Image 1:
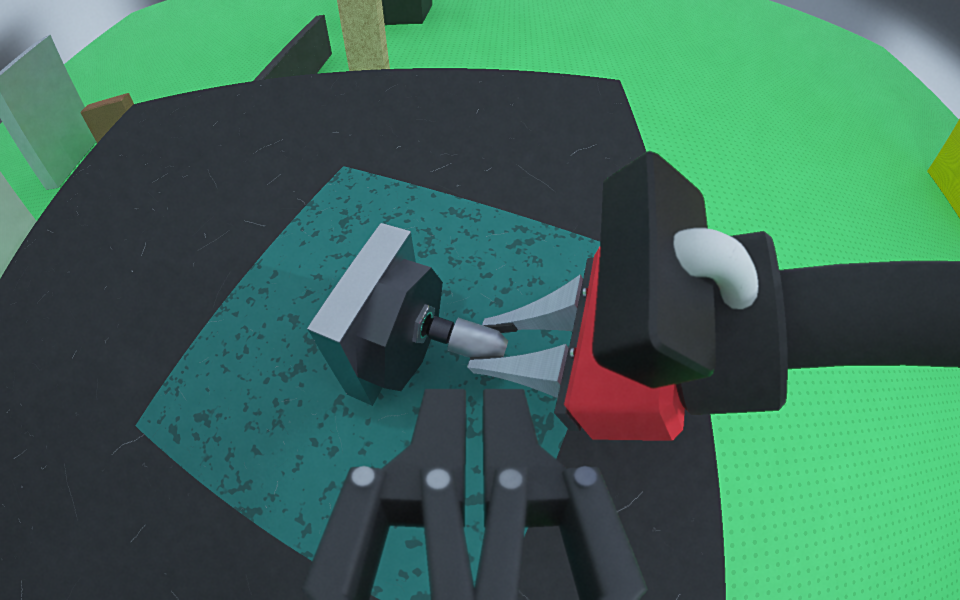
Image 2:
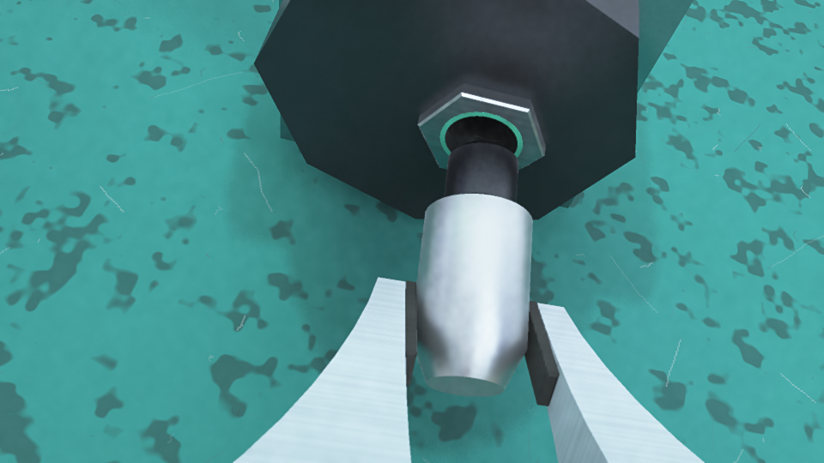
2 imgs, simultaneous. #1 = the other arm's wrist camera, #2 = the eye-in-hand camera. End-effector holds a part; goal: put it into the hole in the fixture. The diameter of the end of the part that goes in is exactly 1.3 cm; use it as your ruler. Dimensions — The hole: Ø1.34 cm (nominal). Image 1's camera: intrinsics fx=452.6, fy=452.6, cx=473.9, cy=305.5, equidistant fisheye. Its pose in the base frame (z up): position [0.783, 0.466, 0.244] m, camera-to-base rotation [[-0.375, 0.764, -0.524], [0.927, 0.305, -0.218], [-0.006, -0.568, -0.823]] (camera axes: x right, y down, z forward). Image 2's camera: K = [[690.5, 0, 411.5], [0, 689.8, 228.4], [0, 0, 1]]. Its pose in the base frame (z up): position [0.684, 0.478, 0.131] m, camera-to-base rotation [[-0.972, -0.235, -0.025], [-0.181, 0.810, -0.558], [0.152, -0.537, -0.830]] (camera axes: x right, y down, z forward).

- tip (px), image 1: [428, 326]
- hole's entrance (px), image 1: [426, 325]
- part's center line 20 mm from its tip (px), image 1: [463, 337]
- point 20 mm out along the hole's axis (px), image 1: [460, 337]
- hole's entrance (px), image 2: [480, 141]
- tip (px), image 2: [483, 153]
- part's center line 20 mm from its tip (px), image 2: [475, 251]
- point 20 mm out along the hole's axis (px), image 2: [465, 230]
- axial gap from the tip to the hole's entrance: 0.8 mm
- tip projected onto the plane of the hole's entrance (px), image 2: [484, 150]
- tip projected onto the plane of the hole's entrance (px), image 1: [427, 325]
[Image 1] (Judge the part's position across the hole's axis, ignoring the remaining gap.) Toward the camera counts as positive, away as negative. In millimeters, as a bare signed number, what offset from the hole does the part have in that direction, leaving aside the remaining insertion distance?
-2.4
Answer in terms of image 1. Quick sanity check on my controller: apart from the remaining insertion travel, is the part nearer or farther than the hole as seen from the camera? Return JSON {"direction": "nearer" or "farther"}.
{"direction": "farther"}
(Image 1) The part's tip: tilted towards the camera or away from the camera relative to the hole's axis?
towards
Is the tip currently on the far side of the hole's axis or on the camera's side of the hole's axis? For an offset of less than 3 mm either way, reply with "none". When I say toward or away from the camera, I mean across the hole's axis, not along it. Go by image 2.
none
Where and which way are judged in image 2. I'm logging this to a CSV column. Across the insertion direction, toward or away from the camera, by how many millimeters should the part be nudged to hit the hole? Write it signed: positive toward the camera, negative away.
2.3
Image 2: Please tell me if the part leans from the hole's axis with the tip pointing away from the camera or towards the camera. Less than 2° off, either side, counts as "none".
towards
